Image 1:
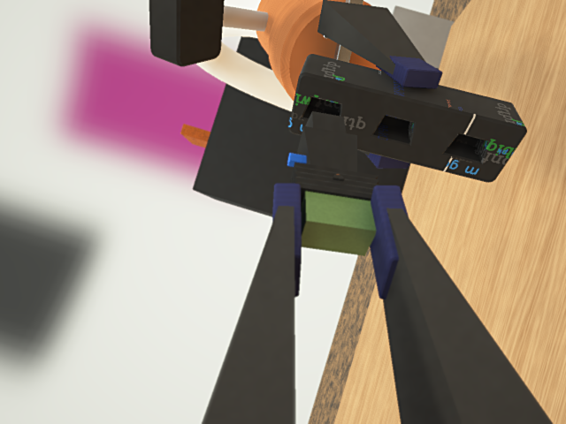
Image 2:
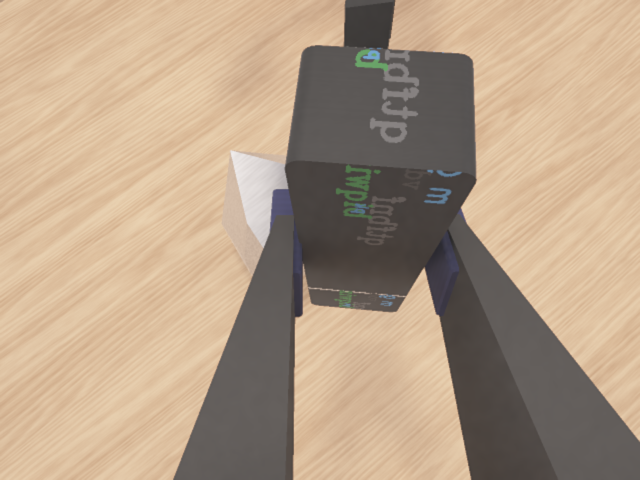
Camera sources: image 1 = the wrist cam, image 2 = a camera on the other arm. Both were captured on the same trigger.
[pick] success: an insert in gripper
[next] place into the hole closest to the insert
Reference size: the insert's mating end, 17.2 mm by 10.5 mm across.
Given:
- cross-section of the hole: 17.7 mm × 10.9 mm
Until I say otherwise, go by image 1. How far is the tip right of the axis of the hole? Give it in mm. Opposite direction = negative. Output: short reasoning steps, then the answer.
Tip at (324, 124), hole at (323, 111)
Gap along the axis ≈ 18.3 mm
Pushed straight in, it lands at (328, 105)
Its miss has a component of 3.9 px right
Scale that way ≈ 2.18 px/mm
Offset = 3.9 / 2.18 = 1.8 mm
So: 1.8
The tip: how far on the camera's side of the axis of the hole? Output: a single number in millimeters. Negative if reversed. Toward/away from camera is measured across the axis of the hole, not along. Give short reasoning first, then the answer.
Image 1: tip at (324, 124), hole at (323, 111)
Image 2: tip at (366, 35), hole at (380, 98)
Let g be the gap along the axis, d the offset away from image 1's camera, and s the offset to the right in image 1
s ≈ 1.8 mm
In image 1 it looks 4.8 mm out along the axis: 0.45 g + 0.89 d - 0.01 s = 4.8
In image 2 it looks 13.4 mm out along the axis: 0.78 g - 0.05 d - 0.62 s = 13.4
Solving: g = 18.4 mm, d = -3.9 mm
So: 3.9
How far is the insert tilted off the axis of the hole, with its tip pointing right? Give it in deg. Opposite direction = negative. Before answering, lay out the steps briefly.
Tip at (324, 124)
50 mm back along its center line: (333, 203)
If it were straight, that would be at (308, 196)
The difference has a component of 25.8 px right
At about 3.04 px/mm, that's 25.8 / 3.04 = 8.5 mm
Its rear end leans asin(8.5 / 50) = 10° that way, so its tip points left
So: -10
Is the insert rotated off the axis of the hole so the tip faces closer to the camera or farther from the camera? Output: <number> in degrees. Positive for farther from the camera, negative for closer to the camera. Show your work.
Tip at (324, 124)
50 mm back along its center line: (333, 203)
If it were straight, that would be at (308, 196)
The difference has a component of 2.2 px farther from the camera
At about 2.37 px/mm, that's 2.2 / 2.37 = 0.9 mm
Its rear end leans asin(0.9 / 50) = 1° that way, so its tip points closer to the camera
So: -1
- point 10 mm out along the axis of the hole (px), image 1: (320, 122)
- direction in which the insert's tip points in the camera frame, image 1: [0.02, -0.68, 0.73]
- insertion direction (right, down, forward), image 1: [0.19, -0.64, 0.75]
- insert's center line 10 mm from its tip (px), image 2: (369, 9)
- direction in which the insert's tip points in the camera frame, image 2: [-0.12, 0.85, -0.51]
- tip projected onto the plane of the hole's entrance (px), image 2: (361, 102)
